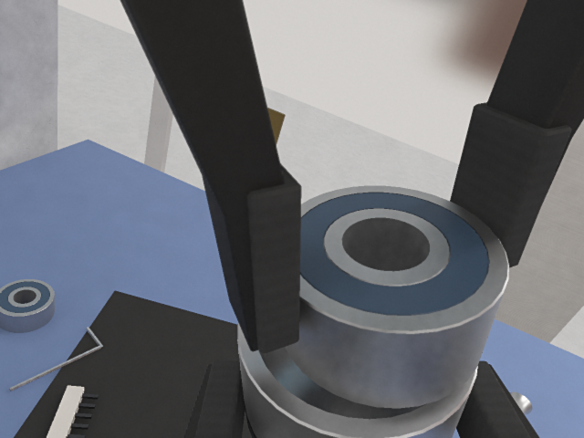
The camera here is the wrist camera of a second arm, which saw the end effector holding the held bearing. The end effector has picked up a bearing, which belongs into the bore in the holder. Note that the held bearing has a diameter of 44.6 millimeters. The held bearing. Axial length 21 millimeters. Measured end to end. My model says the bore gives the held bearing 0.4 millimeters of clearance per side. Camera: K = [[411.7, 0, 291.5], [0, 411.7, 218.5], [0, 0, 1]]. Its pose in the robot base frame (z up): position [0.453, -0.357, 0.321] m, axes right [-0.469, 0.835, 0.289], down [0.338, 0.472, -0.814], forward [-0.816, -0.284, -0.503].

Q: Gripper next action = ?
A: Shift the bearing 4.7 mm left and 1.5 mm toward the camera. Then slide it straight in.

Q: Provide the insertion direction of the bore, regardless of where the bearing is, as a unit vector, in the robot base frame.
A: [-0.17, 0.23, -0.96]

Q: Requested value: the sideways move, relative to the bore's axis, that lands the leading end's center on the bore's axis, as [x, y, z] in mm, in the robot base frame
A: [2.5, -3.9, -1.4]

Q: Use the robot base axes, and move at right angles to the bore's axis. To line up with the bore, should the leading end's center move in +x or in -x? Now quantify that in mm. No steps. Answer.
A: +x, 2.5 mm

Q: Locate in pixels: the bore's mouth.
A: [354, 323]

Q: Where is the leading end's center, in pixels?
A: [376, 314]

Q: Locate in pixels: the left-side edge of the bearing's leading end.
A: [282, 299]

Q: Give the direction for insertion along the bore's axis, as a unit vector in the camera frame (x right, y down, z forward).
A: [0.00, 0.83, 0.56]

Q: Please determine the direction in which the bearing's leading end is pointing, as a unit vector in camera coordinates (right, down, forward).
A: [0.04, 0.82, 0.57]

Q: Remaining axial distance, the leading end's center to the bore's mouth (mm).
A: 2.7 mm

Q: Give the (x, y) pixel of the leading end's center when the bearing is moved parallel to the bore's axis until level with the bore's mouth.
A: [375, 322]
